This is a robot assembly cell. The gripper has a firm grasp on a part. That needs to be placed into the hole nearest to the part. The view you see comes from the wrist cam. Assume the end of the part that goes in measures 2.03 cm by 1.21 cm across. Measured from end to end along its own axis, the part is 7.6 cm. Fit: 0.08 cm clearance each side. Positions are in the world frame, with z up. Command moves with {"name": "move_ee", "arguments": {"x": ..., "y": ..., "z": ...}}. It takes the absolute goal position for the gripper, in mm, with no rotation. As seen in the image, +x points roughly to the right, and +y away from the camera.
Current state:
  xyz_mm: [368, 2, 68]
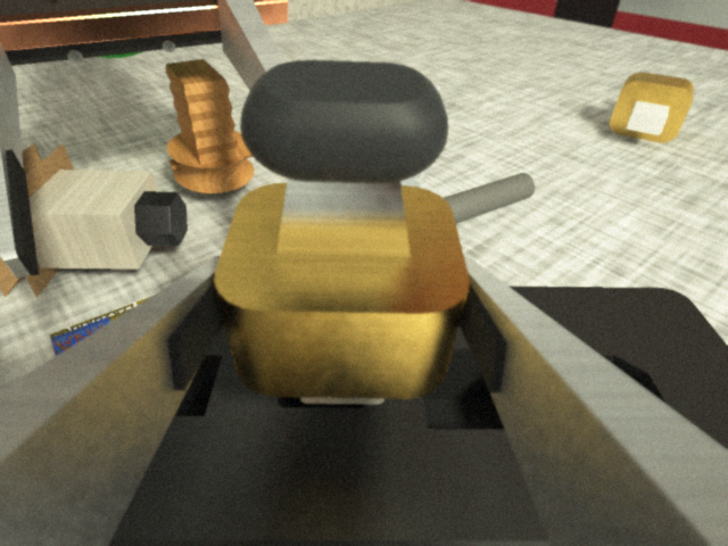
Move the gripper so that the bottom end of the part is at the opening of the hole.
{"name": "move_ee", "arguments": {"x": 363, "y": 2, "z": 67}}
